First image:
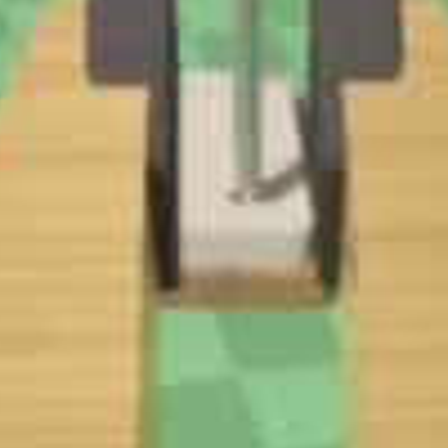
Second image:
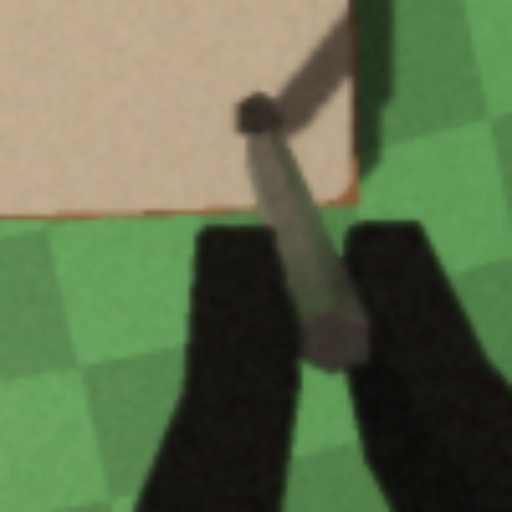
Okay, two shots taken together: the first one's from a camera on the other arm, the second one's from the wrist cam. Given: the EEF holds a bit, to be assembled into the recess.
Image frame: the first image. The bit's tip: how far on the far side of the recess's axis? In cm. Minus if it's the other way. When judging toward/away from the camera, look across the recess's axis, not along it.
-0.37
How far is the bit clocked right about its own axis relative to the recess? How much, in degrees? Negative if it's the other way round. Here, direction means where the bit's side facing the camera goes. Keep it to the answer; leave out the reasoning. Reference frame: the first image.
-3
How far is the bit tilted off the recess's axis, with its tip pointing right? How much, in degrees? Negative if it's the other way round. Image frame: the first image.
+4
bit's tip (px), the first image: (248, 181)
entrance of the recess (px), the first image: (245, 194)
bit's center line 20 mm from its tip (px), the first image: (247, 83)
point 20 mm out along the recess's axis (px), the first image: (253, 98)
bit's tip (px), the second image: (266, 151)
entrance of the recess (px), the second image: (260, 116)
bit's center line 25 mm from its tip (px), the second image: (281, 193)
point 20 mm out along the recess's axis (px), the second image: (285, 141)
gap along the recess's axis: 0.52 cm
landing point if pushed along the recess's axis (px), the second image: (260, 144)
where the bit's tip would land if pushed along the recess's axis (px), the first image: (246, 205)
